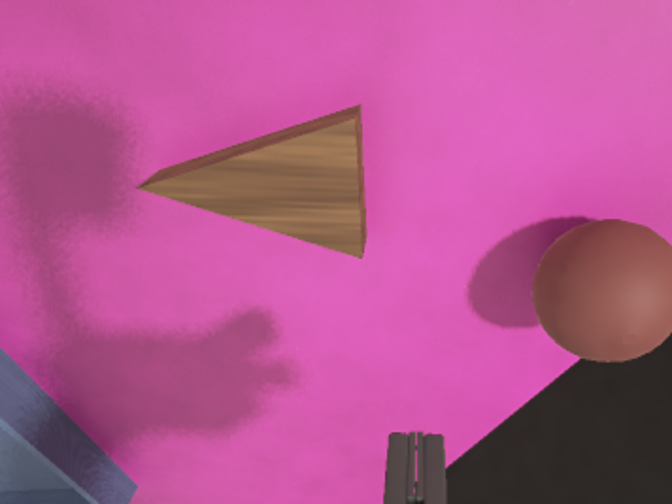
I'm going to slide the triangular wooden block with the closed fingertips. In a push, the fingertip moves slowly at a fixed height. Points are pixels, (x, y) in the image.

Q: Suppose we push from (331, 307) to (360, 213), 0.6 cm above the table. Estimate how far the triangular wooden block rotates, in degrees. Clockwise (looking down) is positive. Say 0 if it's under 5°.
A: -28
